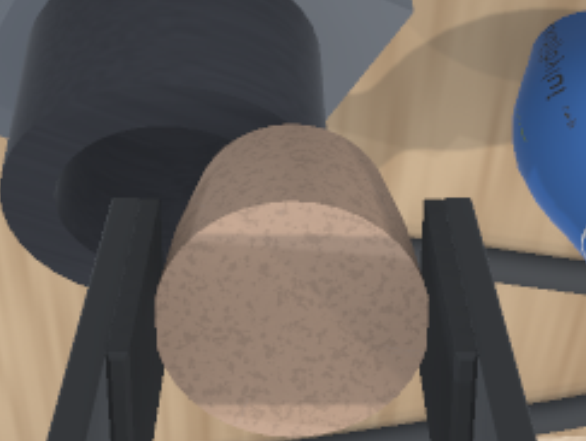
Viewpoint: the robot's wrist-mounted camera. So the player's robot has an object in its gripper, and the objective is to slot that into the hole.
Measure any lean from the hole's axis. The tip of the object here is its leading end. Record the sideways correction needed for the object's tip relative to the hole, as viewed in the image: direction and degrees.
Left, 3°

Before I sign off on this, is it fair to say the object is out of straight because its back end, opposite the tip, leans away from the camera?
No

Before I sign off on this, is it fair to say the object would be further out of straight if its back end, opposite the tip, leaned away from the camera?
No

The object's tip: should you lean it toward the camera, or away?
toward

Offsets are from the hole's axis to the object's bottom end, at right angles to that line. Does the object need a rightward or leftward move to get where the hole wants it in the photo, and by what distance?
Leftward, 16 mm

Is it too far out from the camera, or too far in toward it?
Too far in toward the camera, 6 mm.

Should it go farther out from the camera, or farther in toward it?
Farther out from the camera, 6 mm.
